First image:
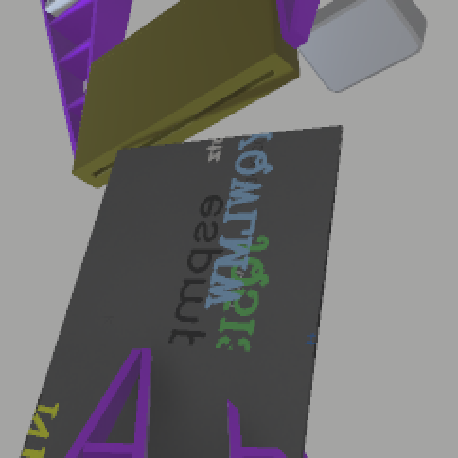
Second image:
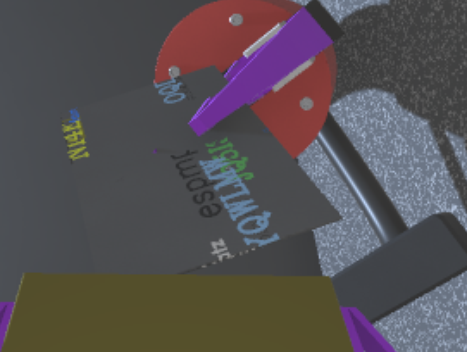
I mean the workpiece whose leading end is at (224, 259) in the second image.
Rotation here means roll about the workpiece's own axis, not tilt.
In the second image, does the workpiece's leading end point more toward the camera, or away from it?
Toward
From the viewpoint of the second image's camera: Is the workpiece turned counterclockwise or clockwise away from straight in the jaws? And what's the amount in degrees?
Clockwise, 32°
